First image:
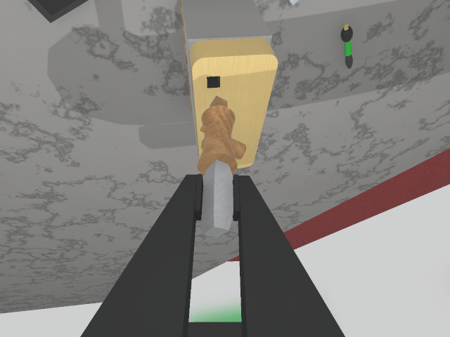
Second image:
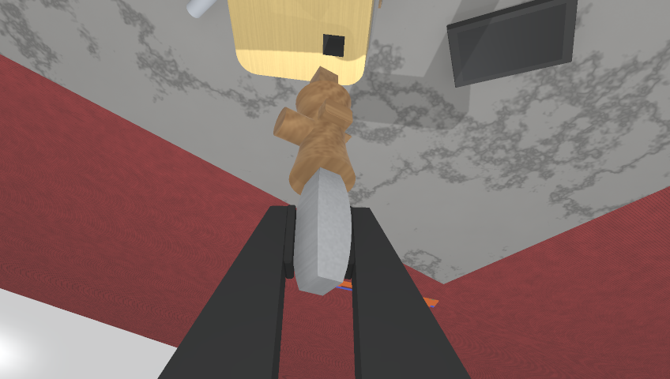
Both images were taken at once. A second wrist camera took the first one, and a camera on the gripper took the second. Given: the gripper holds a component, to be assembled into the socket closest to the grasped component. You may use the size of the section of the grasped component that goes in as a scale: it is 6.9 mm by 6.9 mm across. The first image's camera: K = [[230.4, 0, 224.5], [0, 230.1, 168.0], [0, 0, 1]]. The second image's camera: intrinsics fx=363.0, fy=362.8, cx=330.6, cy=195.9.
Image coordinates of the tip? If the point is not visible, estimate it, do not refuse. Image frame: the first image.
x=218, y=102

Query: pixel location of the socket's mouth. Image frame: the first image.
x=213, y=82

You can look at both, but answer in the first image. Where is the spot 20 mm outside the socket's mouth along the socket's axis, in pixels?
x=218, y=104

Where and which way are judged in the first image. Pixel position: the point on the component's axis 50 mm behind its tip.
x=217, y=177

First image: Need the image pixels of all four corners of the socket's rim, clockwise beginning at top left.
x=206, y=76, x=220, y=76, x=219, y=87, x=207, y=88

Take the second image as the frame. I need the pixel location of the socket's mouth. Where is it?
x=333, y=45

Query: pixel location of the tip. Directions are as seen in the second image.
x=323, y=77

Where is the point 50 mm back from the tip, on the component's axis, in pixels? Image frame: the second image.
x=321, y=197

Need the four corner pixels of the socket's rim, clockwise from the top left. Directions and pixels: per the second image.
x=323, y=33, x=344, y=36, x=343, y=57, x=322, y=54

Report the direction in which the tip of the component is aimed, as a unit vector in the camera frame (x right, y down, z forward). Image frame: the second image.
[0.00, -0.79, 0.61]

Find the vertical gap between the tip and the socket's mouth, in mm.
20 mm

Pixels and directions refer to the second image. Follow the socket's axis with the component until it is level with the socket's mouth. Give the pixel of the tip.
x=333, y=49

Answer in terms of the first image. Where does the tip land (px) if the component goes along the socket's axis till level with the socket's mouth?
x=213, y=80

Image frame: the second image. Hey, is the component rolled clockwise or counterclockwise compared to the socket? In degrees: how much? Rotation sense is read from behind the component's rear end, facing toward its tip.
clockwise, 29.2°

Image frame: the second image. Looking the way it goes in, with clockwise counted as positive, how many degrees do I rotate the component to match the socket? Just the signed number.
-29.2

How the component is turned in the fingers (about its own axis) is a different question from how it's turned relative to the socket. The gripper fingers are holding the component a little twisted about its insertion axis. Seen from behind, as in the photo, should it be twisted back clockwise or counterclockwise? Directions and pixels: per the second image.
Counterclockwise

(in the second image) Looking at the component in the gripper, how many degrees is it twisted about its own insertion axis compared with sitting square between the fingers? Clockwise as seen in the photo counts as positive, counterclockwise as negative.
29.2°

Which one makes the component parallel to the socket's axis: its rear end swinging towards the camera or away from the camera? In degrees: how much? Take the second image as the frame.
towards, 1.0°

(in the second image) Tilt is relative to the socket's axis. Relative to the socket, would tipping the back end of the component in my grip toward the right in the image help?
No

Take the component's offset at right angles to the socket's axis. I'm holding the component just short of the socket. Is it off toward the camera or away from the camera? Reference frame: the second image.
It's off away from the camera.

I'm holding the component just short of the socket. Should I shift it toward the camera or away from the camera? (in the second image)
I should shift it toward the camera.

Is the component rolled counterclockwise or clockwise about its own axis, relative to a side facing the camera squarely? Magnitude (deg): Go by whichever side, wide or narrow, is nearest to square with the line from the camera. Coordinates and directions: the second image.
clockwise, 29.5°

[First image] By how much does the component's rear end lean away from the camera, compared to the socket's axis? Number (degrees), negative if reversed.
-5.3

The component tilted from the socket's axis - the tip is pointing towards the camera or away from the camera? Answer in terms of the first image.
away
